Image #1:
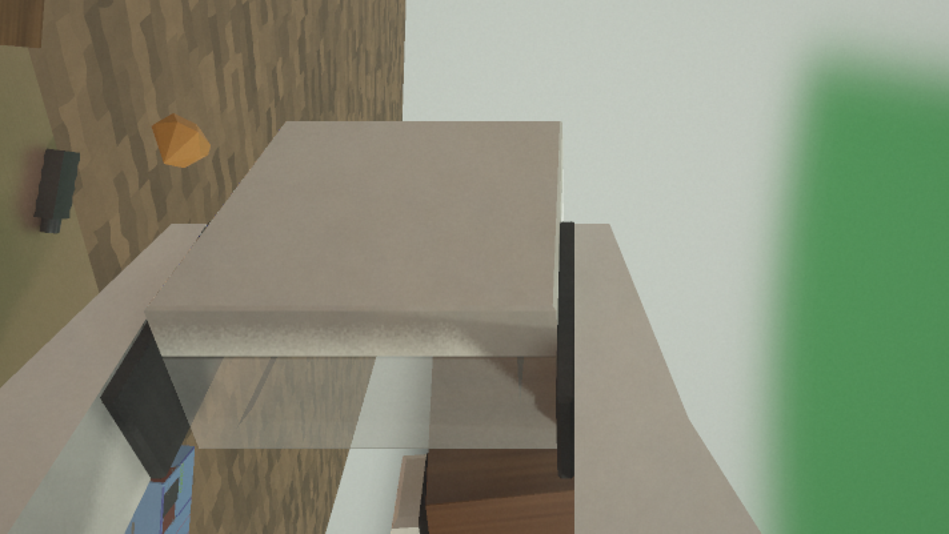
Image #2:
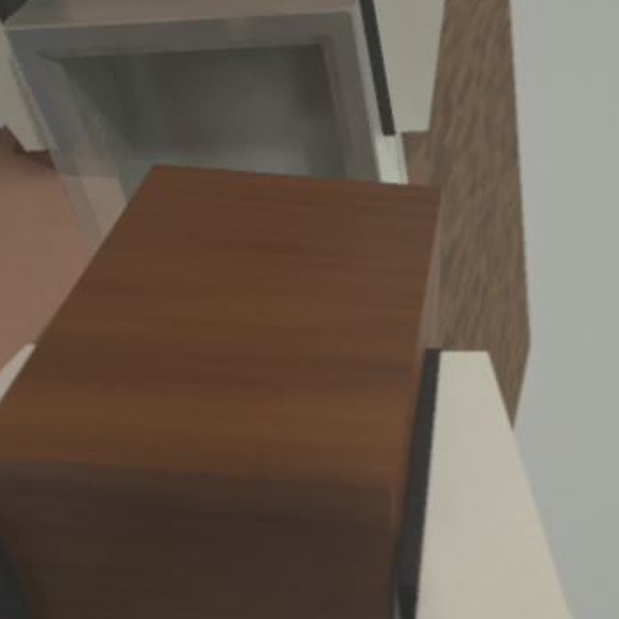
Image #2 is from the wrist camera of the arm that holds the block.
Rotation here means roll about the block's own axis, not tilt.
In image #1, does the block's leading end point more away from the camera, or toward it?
toward
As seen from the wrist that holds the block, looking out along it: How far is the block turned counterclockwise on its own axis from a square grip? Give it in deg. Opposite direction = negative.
-3
